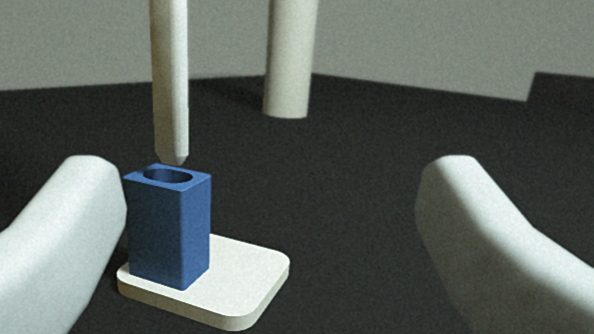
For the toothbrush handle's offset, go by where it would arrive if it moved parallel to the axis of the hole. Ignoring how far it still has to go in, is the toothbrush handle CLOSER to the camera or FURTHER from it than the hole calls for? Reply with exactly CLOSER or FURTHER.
CLOSER
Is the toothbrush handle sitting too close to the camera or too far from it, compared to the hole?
Too close
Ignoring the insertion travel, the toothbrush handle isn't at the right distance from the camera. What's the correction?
Move it farther from the camera.
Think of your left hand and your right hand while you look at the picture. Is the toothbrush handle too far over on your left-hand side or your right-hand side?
It's too far over on the right-hand side.
